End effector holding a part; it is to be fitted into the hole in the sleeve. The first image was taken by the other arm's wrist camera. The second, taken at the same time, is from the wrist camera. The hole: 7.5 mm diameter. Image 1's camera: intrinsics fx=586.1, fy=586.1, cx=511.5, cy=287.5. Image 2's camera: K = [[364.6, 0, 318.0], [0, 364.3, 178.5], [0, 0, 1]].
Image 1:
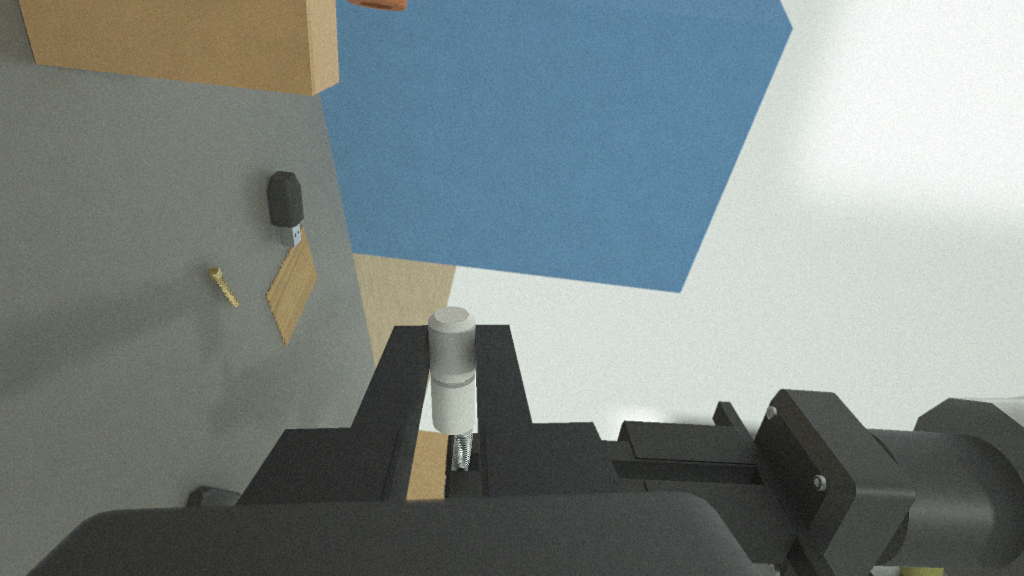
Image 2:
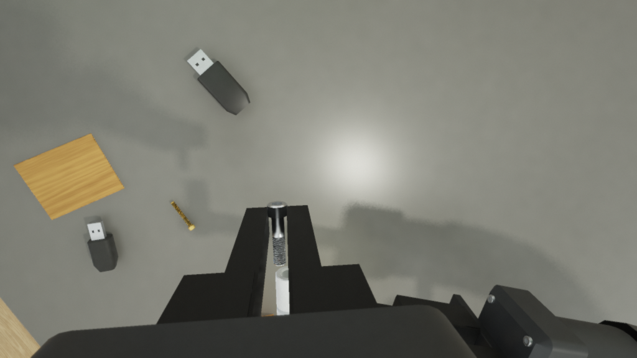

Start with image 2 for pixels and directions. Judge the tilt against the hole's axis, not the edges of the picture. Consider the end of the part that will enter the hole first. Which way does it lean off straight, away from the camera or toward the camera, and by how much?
Toward the camera, 6°
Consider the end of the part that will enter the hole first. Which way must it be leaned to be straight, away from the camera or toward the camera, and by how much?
Away from the camera, 6°
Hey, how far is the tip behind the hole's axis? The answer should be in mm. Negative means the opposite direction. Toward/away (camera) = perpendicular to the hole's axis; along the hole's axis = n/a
-3.1
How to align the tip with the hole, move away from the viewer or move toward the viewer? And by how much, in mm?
3.1 mm away
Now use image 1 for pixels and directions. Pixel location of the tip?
(464, 429)
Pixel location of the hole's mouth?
(454, 421)
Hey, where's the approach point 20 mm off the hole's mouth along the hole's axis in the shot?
(455, 469)
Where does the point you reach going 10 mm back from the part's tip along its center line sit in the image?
(461, 452)
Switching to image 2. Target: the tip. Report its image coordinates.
(279, 263)
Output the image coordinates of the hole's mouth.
(289, 272)
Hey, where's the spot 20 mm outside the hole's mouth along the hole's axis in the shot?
(288, 235)
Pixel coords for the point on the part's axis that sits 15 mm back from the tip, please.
(278, 233)
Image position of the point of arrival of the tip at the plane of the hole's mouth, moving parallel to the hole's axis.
(280, 276)
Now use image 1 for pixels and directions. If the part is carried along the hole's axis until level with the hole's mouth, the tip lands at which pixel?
(464, 412)
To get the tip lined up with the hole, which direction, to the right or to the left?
Left
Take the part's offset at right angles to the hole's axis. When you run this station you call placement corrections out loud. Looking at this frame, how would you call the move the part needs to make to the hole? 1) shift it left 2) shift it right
1
